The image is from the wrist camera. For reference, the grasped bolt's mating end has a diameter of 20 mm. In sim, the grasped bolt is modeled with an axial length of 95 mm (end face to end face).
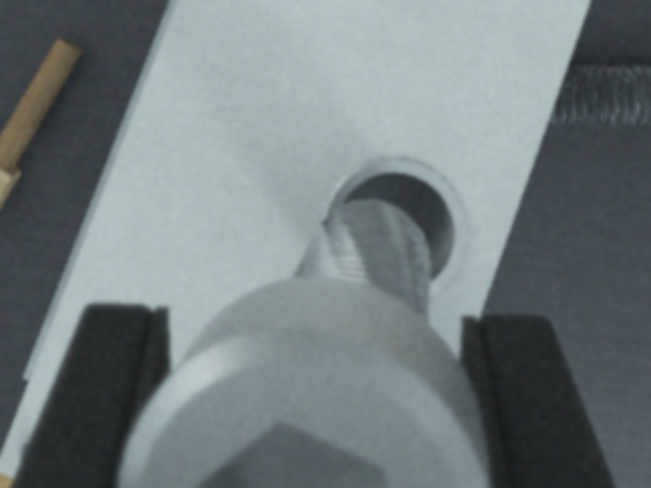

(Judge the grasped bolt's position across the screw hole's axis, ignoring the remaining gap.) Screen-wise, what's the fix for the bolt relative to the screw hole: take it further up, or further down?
Take it further up on the screen.
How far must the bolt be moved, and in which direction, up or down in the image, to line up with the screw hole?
2.7 mm up
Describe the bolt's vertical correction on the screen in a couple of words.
Move it up
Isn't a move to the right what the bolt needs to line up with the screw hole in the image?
Yes
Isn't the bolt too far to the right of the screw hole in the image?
No
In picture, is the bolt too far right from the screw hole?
No
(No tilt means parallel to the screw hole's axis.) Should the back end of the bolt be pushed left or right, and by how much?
Right, 7.5°
